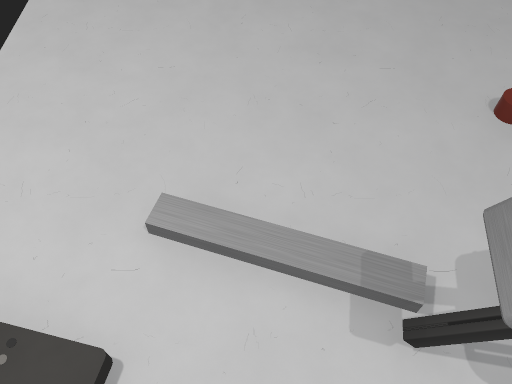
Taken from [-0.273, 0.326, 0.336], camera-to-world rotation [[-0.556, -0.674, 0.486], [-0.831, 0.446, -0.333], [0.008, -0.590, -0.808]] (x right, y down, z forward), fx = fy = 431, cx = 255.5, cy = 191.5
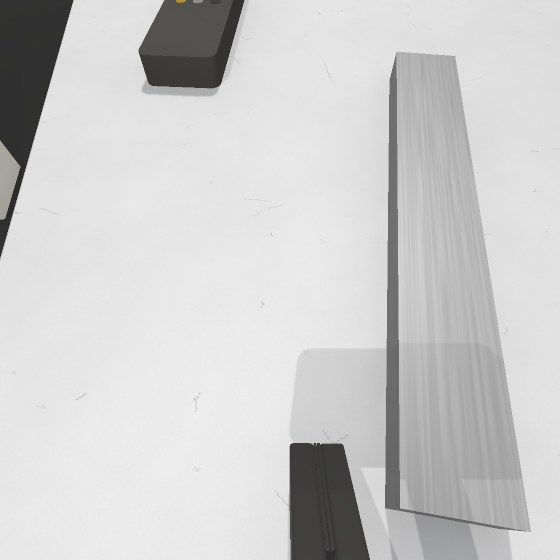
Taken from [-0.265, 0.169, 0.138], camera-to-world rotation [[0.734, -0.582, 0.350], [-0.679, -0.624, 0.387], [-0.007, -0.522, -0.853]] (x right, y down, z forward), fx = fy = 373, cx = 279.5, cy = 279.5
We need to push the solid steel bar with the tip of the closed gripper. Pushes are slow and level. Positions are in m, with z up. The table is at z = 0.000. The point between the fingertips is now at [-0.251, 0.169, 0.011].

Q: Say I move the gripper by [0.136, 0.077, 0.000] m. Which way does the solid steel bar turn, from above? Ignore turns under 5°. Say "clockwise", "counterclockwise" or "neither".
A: neither
